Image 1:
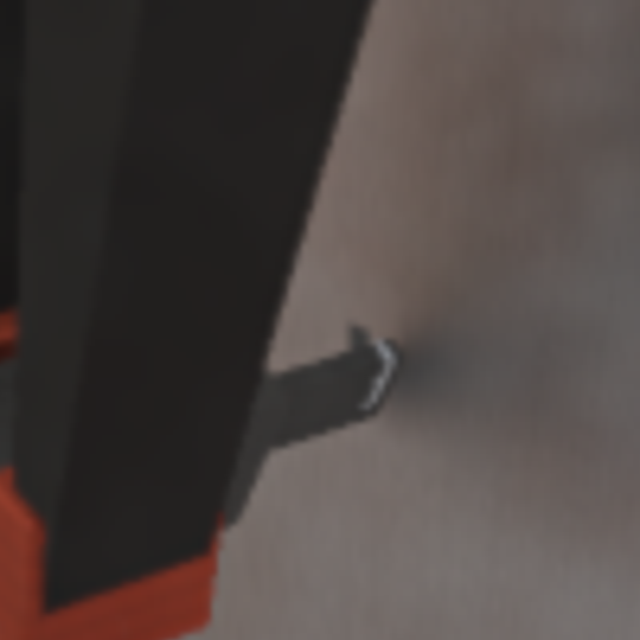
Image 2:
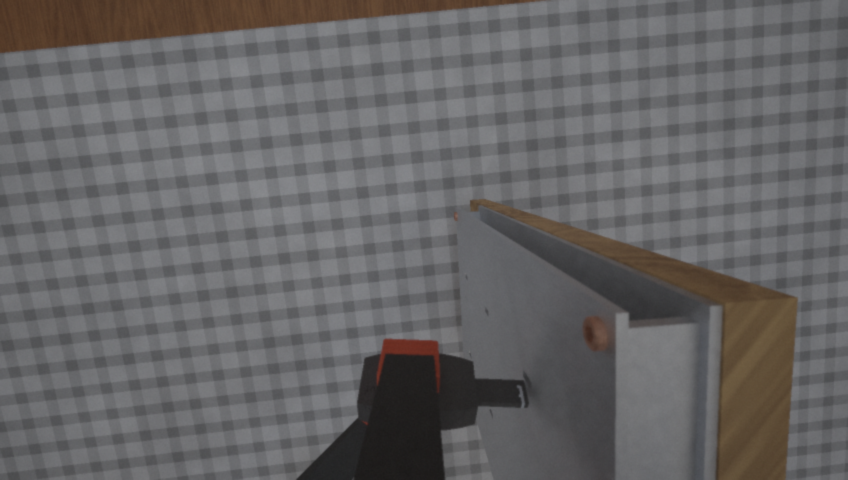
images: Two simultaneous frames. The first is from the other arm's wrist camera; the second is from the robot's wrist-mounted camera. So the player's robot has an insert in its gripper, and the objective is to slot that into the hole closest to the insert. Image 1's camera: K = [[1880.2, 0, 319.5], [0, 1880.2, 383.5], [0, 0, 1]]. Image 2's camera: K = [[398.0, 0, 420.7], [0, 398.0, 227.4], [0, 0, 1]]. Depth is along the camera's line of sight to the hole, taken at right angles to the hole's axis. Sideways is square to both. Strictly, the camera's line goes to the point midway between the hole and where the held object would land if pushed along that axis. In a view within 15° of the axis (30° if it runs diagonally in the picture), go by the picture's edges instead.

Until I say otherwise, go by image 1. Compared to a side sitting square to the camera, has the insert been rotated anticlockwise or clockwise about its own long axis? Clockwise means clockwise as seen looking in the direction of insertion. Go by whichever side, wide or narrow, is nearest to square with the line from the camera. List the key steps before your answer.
Across its tip, its midline runs from [378, 368] to [392, 386]
Square to the camera, that would run from [381, 365] to [389, 389]
So it's rolled about 32° anticlockwise
Answer: Anticlockwise

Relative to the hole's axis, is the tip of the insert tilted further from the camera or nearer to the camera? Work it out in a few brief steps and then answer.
If it were straight, the insert would be seen about 47° from end-on
It's seen about 54° from end-on
Its rear end leans 54 - 47 = 7° further from the camera, so its tip points nearer to the camera
Answer: Nearer

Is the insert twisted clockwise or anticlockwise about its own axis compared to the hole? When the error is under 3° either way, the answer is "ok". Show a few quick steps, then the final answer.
Across its tip, its midline runs from [378, 368] to [392, 386]
Matched to the hole, that would run from [377, 372] to [393, 381]
So it's rolled about 27° clockwise
Answer: Clockwise

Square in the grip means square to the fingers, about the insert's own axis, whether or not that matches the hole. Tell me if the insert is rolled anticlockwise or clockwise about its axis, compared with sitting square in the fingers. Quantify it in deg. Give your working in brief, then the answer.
Across its tip, its midline runs from [378, 368] to [392, 386]
Square in the fingers, that would run from [377, 370] to [393, 383]
So it's rolled about 15° clockwise
Answer: Clockwise, 15°

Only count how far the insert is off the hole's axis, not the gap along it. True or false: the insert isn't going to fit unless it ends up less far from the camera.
False
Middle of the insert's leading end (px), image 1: [385, 377]
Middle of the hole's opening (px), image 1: [357, 372]
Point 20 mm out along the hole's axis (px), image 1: [176, 431]
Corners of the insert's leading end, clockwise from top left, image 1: [392, 337], [407, 355], [378, 415], [364, 397]
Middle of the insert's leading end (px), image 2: [526, 393]
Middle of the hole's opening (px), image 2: [527, 379]
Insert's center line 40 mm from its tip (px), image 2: [389, 388]
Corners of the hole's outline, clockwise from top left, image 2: [522, 368], [531, 382], [531, 391], [523, 376]
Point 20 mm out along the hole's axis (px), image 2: [459, 384]
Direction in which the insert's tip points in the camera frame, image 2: [1.00, 0.04, -0.01]
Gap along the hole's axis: 0.7 mm
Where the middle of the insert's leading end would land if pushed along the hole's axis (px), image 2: [528, 393]
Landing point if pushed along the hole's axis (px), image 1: [391, 375]
